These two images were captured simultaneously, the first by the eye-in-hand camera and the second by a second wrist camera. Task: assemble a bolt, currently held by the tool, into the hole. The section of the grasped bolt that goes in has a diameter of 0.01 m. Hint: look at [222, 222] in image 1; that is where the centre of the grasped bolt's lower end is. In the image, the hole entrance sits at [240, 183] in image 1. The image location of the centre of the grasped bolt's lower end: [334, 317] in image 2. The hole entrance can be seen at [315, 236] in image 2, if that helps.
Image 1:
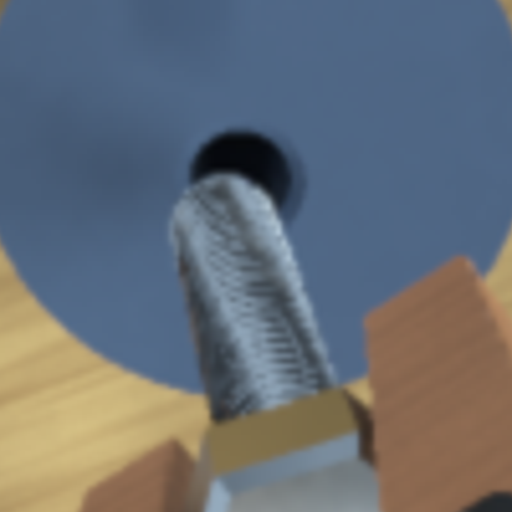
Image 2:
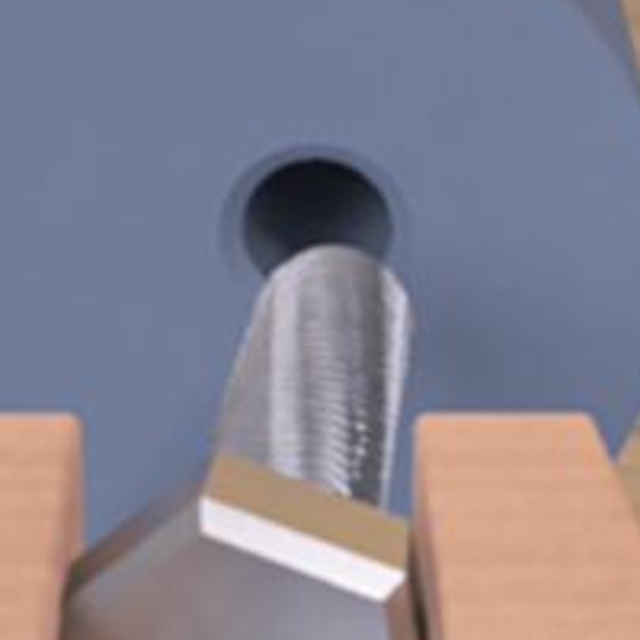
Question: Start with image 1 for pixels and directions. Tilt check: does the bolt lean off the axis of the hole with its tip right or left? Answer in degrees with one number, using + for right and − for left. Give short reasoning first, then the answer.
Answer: Tip at [222, 222]
50 mm back along its center line: [303, 498]
If it were straight, that would be at [226, 447]
The difference has a component of 75.6 px right
At about 15.45 px/mm, that's 75.6 / 15.45 = 4.9 mm
Its rear end leans asin(4.9 / 50) = 6° that way, so its tip points left
So: -6
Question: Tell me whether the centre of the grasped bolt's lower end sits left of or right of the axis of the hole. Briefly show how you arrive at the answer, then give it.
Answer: Tip at [222, 222], hole at [240, 183]
Gap along the axis ≈ 12.0 mm
Pushed straight in, it lands at [221, 187]
Its miss has a component of 18.4 px left
Scale that way ≈ 9.86 px/mm
Offset = 18.4 / 9.86 = 1.9 mm
So: Left
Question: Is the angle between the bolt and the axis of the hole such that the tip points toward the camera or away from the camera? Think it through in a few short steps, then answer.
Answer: If it were straight, the bolt would be seen about 17° from end-on
It's seen about 22° from end-on
Its rear end leans 22 - 17 = 5° away from the camera, so its tip points toward the camera
So: Toward
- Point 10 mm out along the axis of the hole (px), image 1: [241, 211]
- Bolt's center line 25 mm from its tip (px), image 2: [302, 446]
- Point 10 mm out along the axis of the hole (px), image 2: [309, 293]
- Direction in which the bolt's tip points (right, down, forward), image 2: [0.12, -0.23, 0.97]
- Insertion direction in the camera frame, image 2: [0.09, -0.35, 0.93]
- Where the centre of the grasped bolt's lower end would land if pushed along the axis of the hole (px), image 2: [341, 247]
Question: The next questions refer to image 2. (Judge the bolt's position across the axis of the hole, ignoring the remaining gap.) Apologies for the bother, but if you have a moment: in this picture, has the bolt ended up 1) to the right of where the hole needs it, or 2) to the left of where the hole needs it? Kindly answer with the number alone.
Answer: 1
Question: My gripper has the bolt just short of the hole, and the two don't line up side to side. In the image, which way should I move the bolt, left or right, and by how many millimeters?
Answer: Left, 1.8 mm
